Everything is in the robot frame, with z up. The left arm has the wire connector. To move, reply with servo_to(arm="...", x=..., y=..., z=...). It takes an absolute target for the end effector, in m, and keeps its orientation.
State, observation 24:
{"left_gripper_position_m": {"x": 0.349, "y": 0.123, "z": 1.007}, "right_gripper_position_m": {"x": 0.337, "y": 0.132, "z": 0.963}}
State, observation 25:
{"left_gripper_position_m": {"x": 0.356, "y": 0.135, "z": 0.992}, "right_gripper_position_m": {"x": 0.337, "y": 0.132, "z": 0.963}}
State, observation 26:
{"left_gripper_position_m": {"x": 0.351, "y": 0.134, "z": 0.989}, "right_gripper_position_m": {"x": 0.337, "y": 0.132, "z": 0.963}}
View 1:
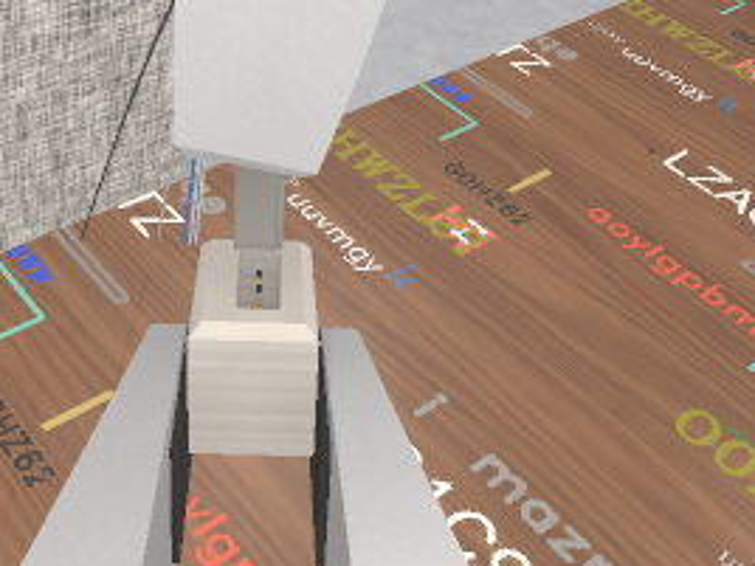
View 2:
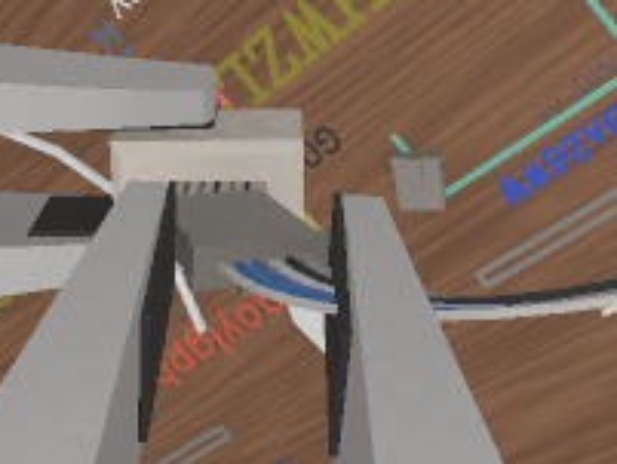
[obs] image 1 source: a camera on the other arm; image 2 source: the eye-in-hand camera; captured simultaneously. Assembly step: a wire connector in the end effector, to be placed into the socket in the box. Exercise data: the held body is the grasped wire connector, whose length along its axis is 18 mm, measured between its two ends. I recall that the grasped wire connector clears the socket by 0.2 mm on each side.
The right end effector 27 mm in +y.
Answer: servo_to(arm="right", x=0.337, y=0.159, z=0.963)

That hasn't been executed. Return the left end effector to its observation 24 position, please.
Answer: servo_to(arm="left", x=0.349, y=0.123, z=1.007)
